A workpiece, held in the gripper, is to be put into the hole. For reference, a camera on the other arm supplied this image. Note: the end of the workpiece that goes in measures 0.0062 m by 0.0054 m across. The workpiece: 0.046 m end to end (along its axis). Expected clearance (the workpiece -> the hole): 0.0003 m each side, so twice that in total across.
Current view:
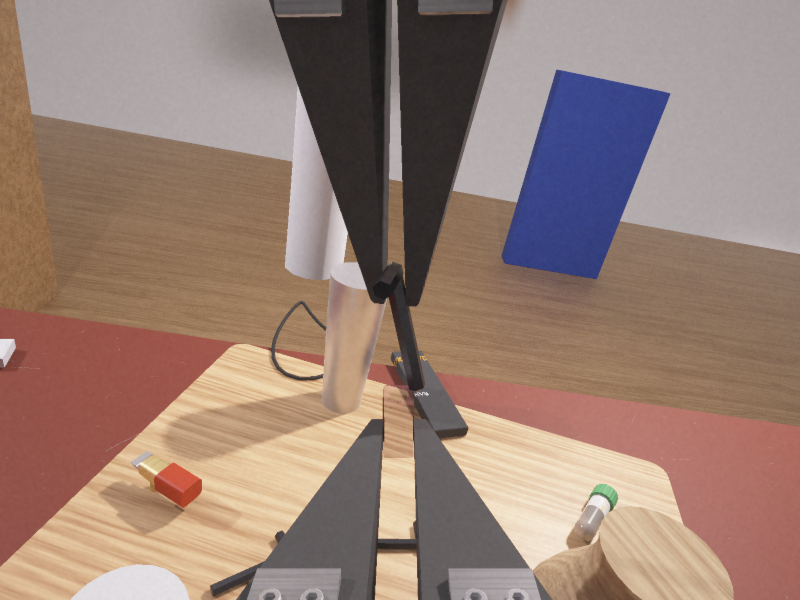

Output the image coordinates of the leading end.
[417, 387]

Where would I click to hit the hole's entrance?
[398, 394]

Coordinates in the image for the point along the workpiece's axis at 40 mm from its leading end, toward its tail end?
[394, 282]

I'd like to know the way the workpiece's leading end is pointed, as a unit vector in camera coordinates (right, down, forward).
[0.19, 0.91, 0.36]

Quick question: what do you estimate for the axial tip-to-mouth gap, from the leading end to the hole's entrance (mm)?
1.2 mm

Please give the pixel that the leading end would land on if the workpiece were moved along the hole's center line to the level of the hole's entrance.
[417, 390]

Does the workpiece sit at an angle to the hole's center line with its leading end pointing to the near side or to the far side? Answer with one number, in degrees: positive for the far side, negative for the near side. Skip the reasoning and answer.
-7

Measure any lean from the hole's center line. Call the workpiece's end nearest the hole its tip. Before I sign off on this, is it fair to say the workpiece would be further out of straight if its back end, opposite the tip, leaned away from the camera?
Yes

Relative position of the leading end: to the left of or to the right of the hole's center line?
right

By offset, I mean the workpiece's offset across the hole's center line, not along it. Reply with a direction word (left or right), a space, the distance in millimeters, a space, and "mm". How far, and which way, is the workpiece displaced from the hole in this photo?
right 6.7 mm

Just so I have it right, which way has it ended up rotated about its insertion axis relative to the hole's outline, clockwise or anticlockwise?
Clockwise

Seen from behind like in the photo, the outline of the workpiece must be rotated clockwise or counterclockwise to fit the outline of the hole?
counterclockwise

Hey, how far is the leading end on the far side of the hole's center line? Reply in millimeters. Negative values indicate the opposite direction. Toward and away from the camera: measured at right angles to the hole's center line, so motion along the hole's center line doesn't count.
2.7
